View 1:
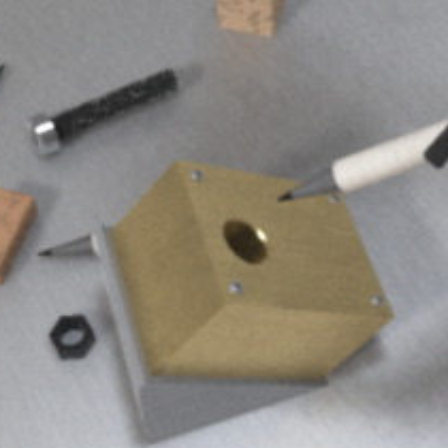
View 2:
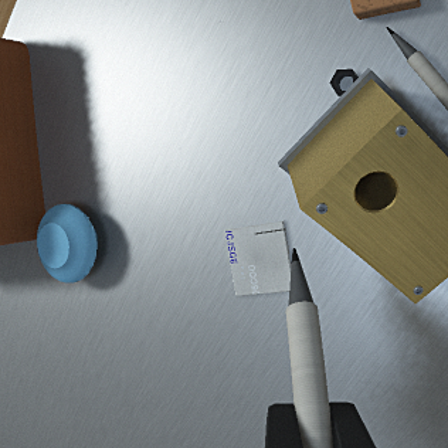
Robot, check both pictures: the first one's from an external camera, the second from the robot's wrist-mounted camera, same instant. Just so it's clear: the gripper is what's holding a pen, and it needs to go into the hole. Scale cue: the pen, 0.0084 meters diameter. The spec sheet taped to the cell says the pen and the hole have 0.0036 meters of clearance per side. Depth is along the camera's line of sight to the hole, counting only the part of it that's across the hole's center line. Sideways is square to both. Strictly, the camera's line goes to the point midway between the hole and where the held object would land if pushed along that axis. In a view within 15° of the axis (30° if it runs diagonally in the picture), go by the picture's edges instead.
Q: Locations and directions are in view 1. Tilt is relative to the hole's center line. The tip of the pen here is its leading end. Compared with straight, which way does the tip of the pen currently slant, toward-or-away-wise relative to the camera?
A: Toward the camera

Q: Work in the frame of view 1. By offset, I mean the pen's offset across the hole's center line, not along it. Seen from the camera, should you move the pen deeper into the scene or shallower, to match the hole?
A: Deeper

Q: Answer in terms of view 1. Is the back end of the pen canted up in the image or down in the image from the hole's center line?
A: Down

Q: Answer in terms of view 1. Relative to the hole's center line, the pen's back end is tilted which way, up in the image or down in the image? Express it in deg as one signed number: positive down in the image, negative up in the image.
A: +21.2
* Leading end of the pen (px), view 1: (278,200)
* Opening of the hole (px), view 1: (246,240)
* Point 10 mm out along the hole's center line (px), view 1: (266,221)
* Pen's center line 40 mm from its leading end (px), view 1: (416,149)
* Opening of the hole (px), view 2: (376,192)
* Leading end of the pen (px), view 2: (294,249)
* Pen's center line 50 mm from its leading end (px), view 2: (313,424)
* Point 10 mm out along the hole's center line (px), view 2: (384,206)
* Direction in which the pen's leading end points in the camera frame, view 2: [0.00, -0.88, 0.47]
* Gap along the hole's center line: 42 mm
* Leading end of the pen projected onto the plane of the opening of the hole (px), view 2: (278,182)
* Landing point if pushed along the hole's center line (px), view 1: (184,292)

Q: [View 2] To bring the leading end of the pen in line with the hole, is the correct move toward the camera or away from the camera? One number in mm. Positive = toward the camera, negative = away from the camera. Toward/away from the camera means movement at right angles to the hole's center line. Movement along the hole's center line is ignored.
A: -18

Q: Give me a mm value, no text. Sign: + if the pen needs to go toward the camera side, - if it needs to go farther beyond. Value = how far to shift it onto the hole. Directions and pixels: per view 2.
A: -18
